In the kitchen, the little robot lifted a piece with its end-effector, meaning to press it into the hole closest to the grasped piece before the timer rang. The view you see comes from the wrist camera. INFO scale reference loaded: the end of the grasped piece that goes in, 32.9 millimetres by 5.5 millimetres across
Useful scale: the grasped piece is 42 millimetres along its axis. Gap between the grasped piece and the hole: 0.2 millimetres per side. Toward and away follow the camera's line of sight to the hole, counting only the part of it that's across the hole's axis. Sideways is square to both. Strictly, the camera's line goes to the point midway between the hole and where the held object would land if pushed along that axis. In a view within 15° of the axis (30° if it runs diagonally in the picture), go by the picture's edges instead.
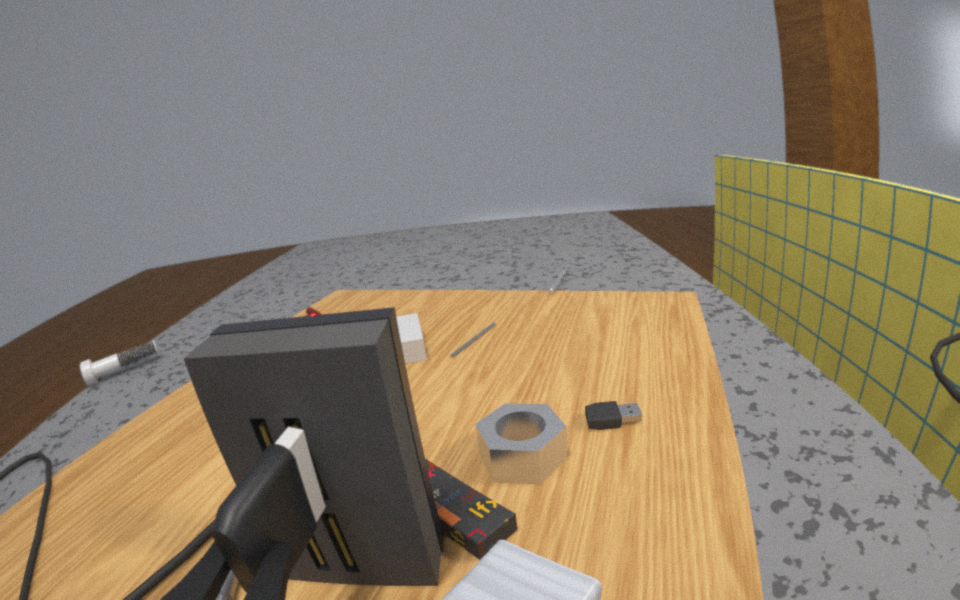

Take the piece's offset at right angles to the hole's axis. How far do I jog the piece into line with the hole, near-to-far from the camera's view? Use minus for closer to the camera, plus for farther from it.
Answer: -1.6 mm

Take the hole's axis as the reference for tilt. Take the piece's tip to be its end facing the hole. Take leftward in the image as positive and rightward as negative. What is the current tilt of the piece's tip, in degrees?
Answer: -6.9°

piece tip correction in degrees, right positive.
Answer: -6.9

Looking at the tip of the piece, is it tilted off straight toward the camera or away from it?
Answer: Toward

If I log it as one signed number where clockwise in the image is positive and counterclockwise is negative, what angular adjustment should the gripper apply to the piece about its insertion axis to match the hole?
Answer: -5.9°

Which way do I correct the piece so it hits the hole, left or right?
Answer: left

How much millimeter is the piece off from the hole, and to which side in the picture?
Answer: 1.4 mm to the right
